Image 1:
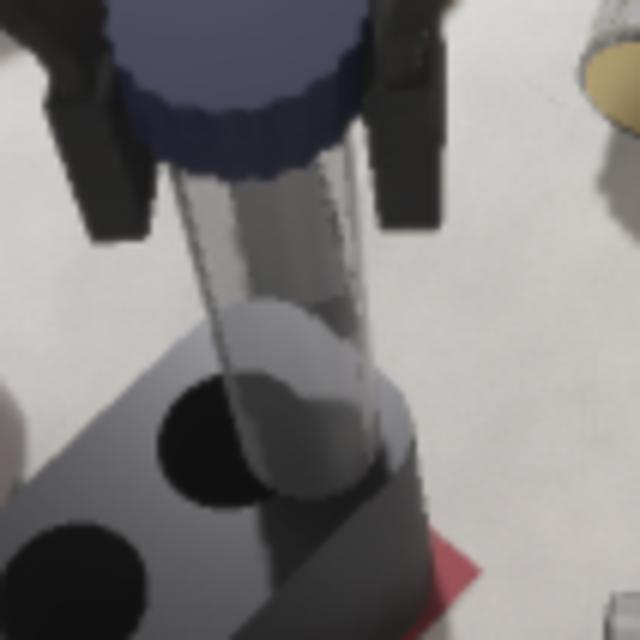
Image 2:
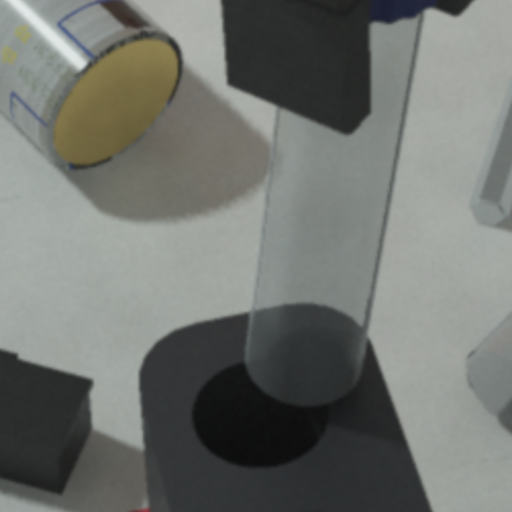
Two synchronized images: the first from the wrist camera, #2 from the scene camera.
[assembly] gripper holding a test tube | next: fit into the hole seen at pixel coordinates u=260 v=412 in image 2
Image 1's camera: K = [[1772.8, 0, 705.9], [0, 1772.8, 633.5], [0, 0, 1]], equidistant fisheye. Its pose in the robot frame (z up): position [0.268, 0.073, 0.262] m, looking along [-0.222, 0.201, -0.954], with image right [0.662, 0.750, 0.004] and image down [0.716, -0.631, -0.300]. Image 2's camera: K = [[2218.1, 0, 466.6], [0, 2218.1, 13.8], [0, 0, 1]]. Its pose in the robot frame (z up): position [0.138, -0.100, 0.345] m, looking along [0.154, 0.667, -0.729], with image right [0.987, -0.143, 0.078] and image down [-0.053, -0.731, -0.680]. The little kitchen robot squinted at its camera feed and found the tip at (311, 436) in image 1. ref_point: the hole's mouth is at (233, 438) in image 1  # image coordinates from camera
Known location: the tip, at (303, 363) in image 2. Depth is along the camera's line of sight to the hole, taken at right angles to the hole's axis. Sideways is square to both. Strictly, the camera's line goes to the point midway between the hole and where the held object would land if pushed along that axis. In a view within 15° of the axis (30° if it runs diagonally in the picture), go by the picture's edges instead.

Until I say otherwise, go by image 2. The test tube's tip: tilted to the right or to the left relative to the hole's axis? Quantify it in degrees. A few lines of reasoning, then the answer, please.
Tip at (303, 363)
50 mm back along its center line: (337, 137)
If it were straight, that would be at (302, 136)
The difference has a component of 35.1 px to the right
At about 7.01 px/mm, that's 35.1 / 7.01 = 5.0 mm
Its back end leans asin(5.0 / 50) = 6° that way, so its tip points to the left
Answer: 6° left
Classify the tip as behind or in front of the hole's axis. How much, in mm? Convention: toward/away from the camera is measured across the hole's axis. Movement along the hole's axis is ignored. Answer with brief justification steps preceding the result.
Image 2: tip at (303, 363), hole at (260, 412)
Image 1: tip at (311, 436), hole at (233, 438)
Let g be the gap along the axis, d the offset away from image 2's camera, and s the offset to the right in image 2
s ≈ 6.7 mm
In image 2 it looks 7.4 mm out along the axis: 0.62 g + 0.78 d - 0.01 s = 7.4
In image 1 it looks 9.9 mm across the axis (right is positive): 0.97 d + 0.23 s = 9.9
Solving: g = 1.2 mm, d = 8.6 mm
Answer: 8.6 mm behind
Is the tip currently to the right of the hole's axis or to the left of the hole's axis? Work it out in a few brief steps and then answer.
Tip at (303, 363), hole at (260, 412)
Gap along the axis ≈ 1.3 mm
Pushed straight in, it lands at (303, 368)
Its miss has a component of 43.0 px to the right
Scale that way ≈ 6.42 px/mm
Offset = 43.0 / 6.42 = 6.7 mm
Answer: Right
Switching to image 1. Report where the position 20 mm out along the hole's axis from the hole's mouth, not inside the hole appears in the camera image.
(207, 362)
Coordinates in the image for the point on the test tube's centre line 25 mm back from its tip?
(295, 352)
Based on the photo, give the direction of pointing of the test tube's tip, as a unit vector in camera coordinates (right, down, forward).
[-0.13, 0.30, 0.95]
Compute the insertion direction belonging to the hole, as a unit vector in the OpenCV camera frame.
[-0.07, 0.38, 0.92]
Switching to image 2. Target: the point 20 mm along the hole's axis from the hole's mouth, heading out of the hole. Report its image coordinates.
(258, 327)
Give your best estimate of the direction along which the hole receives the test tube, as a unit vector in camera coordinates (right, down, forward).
[-0.05, 0.75, 0.66]
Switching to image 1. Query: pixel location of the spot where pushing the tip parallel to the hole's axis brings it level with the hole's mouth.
(312, 441)
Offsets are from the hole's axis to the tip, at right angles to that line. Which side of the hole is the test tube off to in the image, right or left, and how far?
Right, 10.1 mm
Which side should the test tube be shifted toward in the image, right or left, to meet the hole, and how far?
Left, 10.1 mm
